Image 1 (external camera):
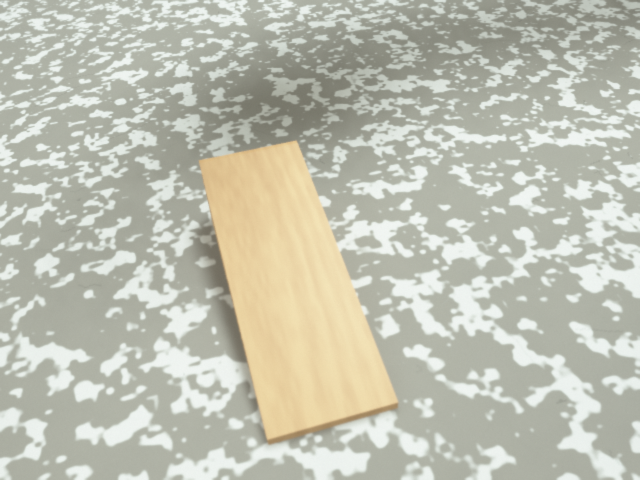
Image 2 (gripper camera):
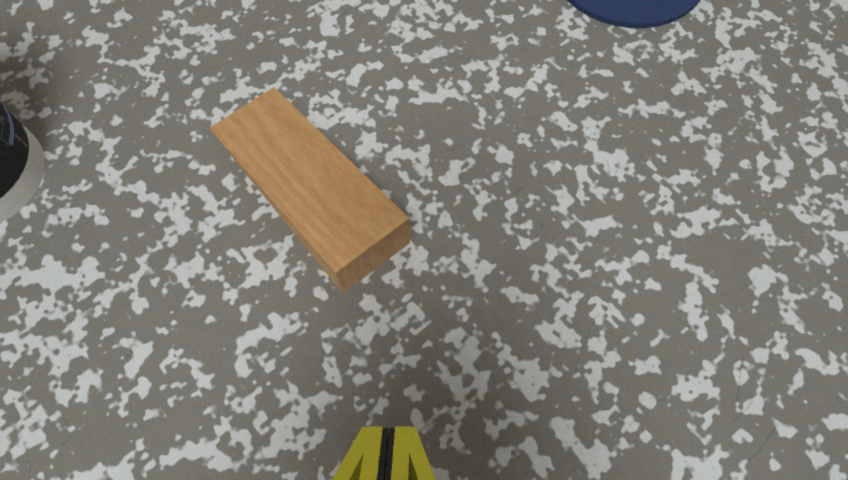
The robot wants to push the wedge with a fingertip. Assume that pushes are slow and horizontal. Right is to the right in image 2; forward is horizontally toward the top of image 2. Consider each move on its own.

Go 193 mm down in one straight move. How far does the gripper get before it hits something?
About 160 mm

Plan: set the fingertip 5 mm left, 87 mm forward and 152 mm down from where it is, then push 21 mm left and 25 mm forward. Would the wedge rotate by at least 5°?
No

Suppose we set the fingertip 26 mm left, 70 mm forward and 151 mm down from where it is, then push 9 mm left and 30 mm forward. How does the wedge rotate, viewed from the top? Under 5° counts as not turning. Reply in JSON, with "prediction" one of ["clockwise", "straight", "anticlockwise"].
{"prediction": "straight"}
